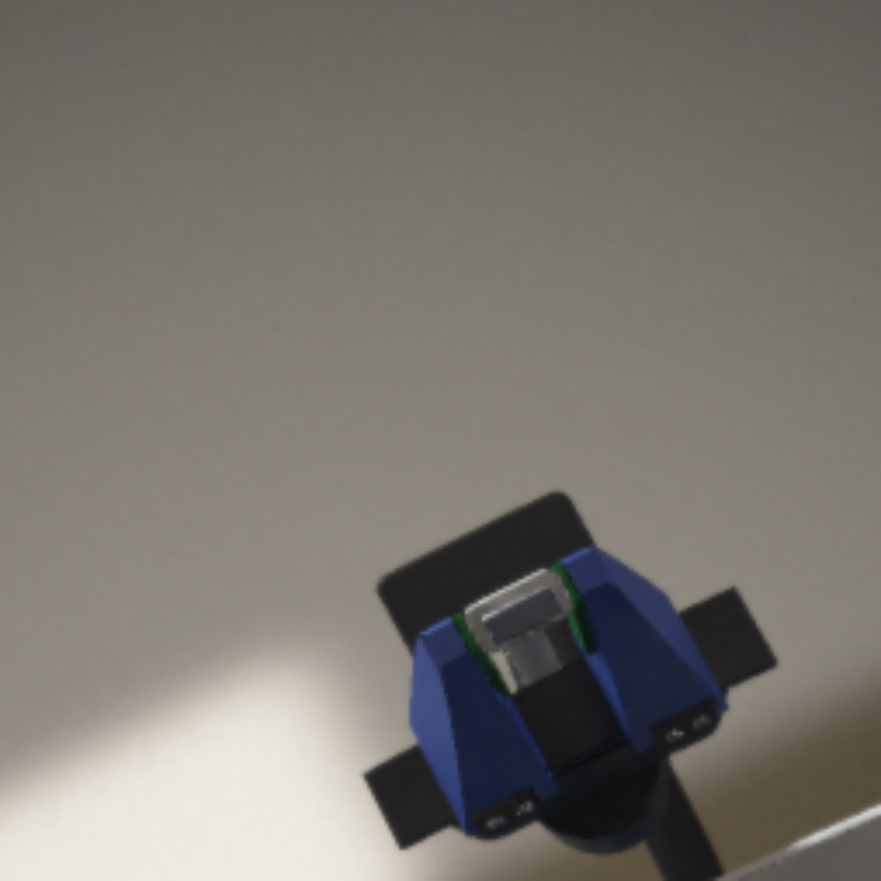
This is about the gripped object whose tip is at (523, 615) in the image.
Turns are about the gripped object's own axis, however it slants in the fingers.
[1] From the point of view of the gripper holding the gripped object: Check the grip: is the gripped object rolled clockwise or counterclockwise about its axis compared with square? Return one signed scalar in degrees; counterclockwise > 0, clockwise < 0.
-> 0
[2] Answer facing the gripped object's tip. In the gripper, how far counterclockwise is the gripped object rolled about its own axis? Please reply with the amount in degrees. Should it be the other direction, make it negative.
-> 0
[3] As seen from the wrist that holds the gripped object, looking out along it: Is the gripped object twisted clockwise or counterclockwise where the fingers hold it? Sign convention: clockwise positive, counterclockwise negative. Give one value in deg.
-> 0
